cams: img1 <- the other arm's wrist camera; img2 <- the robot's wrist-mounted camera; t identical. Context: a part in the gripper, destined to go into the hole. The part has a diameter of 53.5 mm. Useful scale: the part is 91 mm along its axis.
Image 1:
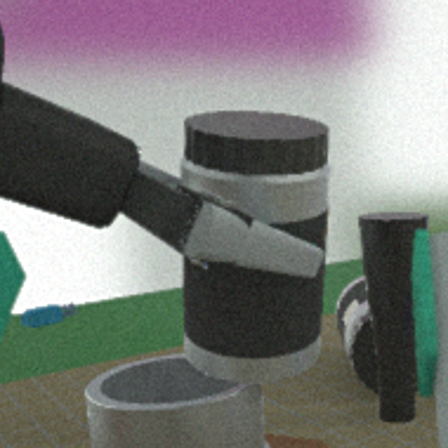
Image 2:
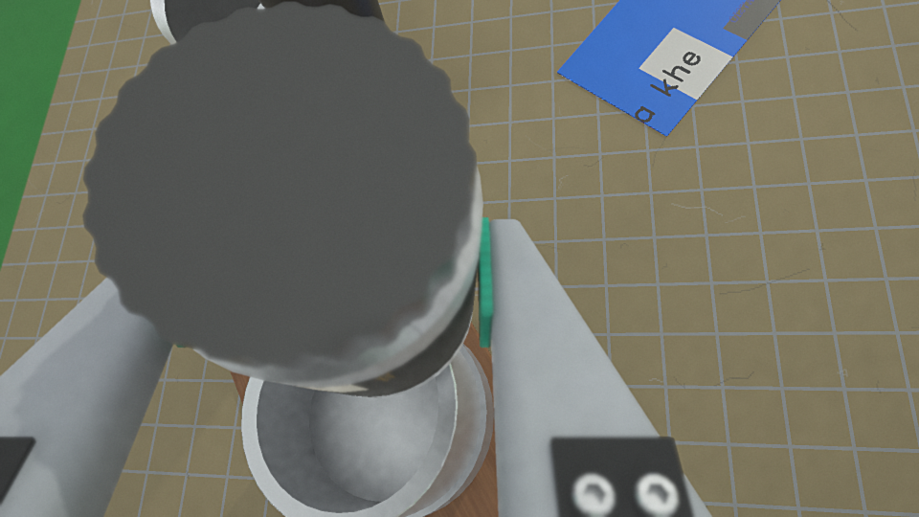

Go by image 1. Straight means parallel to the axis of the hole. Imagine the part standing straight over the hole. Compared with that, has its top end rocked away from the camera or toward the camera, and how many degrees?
Toward the camera, 12 degrees.
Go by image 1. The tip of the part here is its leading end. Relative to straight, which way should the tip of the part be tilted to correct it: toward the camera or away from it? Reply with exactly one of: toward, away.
toward
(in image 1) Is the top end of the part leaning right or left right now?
Right
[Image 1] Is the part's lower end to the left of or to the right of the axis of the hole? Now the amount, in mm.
Right, 30.7 mm
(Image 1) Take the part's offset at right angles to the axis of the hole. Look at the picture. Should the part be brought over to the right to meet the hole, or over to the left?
left
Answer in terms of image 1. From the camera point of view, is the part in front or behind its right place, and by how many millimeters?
Behind, 2.8 mm
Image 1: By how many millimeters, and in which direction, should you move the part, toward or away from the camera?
2.8 mm toward the camera
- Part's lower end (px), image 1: (253, 352)
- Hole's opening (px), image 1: (175, 378)
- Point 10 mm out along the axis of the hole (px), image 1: (173, 353)
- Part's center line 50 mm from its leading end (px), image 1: (255, 234)
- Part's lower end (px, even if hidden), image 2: (380, 302)
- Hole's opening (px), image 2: (344, 406)
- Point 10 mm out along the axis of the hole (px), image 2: (329, 404)
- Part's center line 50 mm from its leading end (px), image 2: (344, 253)
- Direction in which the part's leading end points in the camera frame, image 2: [0.00, 0.27, 0.96]
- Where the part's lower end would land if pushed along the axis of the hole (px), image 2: (388, 307)
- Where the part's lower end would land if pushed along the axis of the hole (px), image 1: (254, 368)
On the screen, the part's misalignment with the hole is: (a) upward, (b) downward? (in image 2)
(a) upward
